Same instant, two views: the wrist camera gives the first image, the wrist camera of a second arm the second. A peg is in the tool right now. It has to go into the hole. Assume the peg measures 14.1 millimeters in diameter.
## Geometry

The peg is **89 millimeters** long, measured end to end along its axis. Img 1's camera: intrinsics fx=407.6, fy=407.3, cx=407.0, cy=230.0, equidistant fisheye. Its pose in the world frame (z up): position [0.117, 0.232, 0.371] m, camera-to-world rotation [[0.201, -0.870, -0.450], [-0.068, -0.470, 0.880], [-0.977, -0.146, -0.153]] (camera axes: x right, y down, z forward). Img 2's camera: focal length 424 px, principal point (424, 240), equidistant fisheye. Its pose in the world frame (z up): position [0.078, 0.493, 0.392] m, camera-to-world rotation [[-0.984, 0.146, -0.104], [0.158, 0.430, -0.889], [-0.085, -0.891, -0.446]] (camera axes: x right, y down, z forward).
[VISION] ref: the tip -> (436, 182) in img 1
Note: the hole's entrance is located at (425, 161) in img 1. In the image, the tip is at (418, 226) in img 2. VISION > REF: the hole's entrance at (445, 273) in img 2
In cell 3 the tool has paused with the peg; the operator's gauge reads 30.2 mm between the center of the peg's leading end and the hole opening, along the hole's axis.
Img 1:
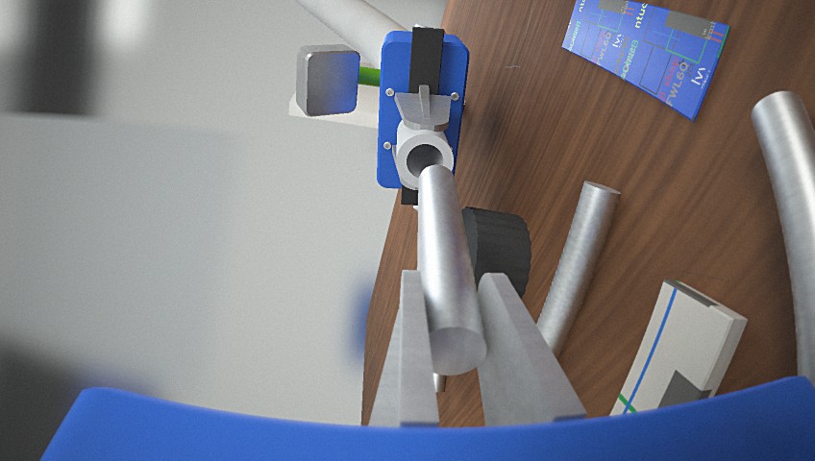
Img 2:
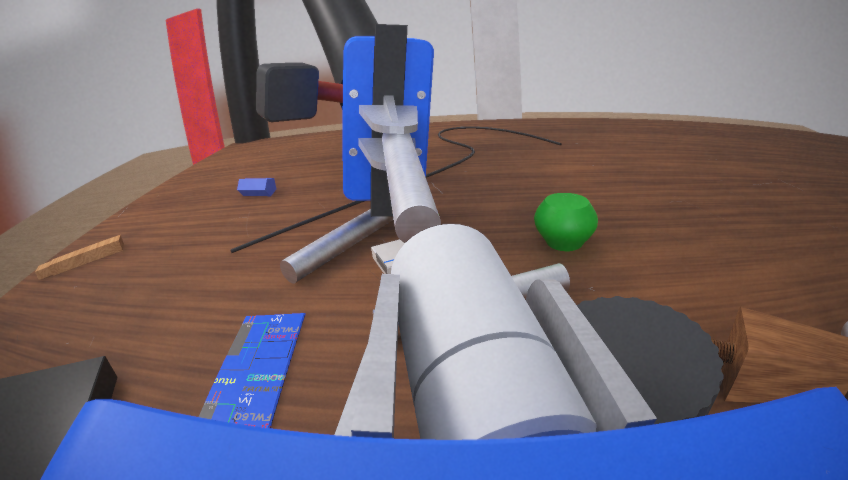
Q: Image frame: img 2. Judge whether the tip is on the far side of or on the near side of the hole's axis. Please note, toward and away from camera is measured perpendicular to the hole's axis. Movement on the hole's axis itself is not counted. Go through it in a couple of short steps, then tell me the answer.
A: Img 2: tip at (418, 226), hole at (445, 273)
Img 1: tip at (436, 182), hole at (425, 161)
Let g be the gap along the axis, d the offset away from img 2's camera, and s the offset to the right in img 2
s ≈ -2.6 mm
In img 2 it looks 16.1 mm out along the axis: 0.58 g - 0.82 d - 0.02 s = 16.1
In img 1 it looks 8.4 mm out along the axis: 0.31 g + 0.55 d + 0.77 s = 8.4
Solving: g = 30.3 mm, d = 1.8 mm
Final answer: Far side
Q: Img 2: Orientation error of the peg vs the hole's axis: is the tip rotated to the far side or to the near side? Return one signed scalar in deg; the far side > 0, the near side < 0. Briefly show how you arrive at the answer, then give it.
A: Tip at (418, 226)
50 mm back along its center line: (403, 166)
If it were straight, that would be at (399, 171)
The difference has a component of 3.6 px to the near side
At about 2.29 px/mm, that's 3.6 / 2.29 = 1.6 mm
Its back end leans asin(1.6 / 50) = 2° that way, so its tip points to the far side
Final answer: +2
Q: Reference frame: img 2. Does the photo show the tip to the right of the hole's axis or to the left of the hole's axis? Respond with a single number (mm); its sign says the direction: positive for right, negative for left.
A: -2.6
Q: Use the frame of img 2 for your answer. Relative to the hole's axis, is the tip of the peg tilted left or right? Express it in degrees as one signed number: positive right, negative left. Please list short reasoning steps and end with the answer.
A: Tip at (418, 226)
50 mm back along its center line: (403, 166)
If it were straight, that would be at (399, 171)
The difference has a component of 5.0 px right
At about 2.46 px/mm, that's 5.0 / 2.46 = 2.0 mm
Its back end leans asin(2.0 / 50) = 2° that way, so its tip points left
Final answer: -2
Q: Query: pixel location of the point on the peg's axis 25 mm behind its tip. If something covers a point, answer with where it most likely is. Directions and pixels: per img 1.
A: (439, 210)
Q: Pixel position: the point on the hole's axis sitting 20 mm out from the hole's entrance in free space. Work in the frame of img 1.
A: (427, 176)
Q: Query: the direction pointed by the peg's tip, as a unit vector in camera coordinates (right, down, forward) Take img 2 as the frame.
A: [0.13, 0.51, -0.85]
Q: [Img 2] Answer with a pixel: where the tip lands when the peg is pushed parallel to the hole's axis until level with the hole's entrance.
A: (437, 282)
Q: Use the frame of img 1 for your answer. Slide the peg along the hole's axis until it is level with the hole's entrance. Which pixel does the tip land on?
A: (431, 158)
